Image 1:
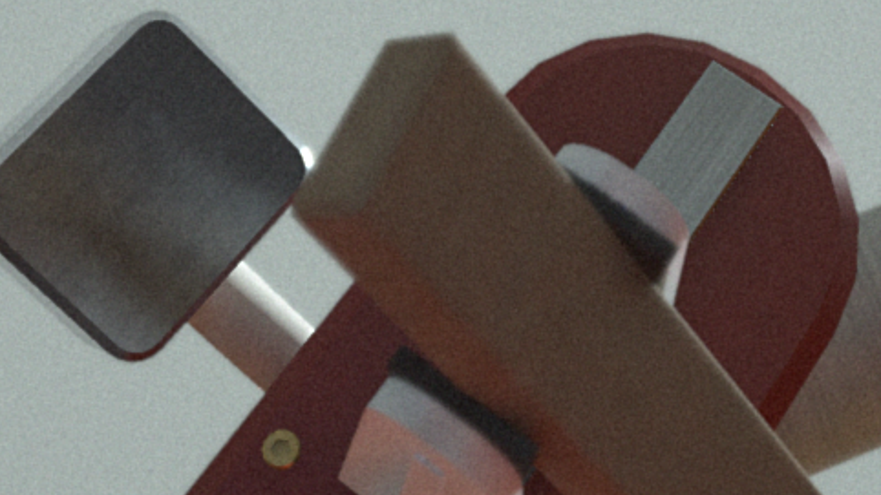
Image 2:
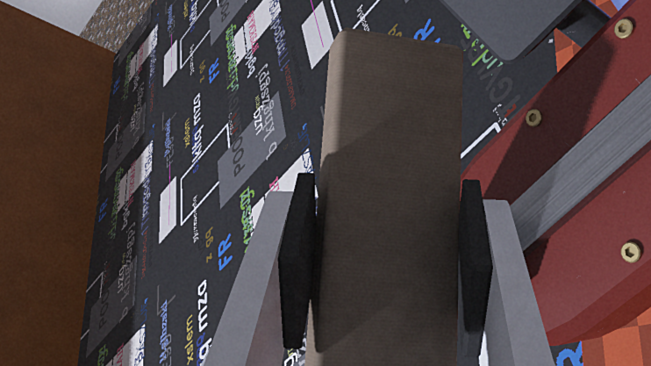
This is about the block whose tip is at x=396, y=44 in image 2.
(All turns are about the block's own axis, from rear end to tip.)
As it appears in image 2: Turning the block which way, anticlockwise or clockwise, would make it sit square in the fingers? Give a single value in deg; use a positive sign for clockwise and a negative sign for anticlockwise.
-16.4
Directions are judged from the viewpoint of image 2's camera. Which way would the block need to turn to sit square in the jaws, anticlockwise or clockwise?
Anticlockwise
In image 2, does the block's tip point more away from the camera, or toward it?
Away
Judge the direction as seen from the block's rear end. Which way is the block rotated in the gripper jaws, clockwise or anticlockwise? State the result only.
Clockwise
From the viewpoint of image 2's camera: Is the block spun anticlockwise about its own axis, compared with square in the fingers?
No
